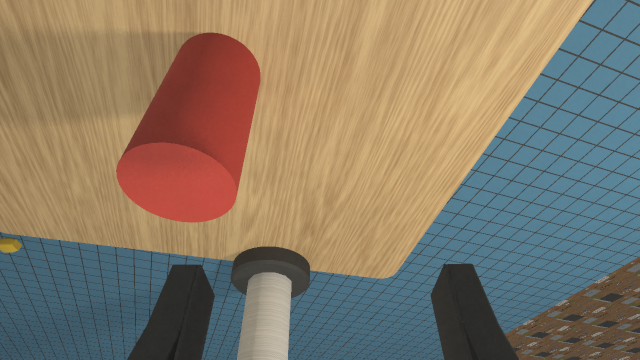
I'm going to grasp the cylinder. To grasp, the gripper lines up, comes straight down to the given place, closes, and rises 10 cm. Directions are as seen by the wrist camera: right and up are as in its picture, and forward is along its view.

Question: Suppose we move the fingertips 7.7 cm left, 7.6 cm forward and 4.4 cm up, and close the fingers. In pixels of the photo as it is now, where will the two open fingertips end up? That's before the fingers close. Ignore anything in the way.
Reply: (105, 158) and (246, 157)

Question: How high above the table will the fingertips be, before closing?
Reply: 8.7 cm

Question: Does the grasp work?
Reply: Yes.
